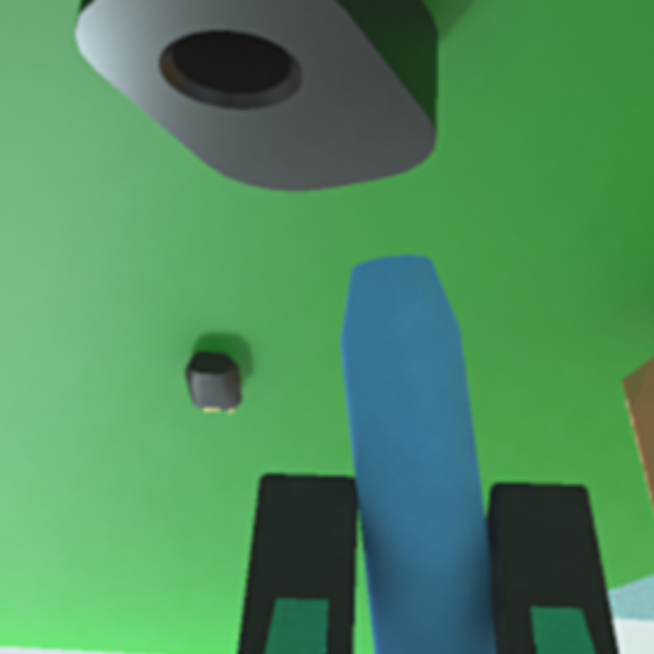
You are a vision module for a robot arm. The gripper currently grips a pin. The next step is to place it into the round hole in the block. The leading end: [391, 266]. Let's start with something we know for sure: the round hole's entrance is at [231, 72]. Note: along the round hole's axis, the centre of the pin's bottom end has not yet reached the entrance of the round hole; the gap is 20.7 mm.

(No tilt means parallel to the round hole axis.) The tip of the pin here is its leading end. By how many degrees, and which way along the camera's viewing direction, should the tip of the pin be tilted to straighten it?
9.4° away from the camera
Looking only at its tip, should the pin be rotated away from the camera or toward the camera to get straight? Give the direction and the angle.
Away from the camera, 9.4°
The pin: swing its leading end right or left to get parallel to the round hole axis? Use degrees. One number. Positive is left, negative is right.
-9.2
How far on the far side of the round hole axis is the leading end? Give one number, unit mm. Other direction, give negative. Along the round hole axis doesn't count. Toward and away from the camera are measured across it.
1.8
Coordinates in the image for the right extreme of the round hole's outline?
[291, 76]
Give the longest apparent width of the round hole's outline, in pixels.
121
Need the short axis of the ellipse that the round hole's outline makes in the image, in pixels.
65
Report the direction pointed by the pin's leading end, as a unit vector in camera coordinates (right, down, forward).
[-0.12, -0.97, 0.23]
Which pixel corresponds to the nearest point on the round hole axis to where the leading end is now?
[214, 247]
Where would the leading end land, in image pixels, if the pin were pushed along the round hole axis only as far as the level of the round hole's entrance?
[397, 93]
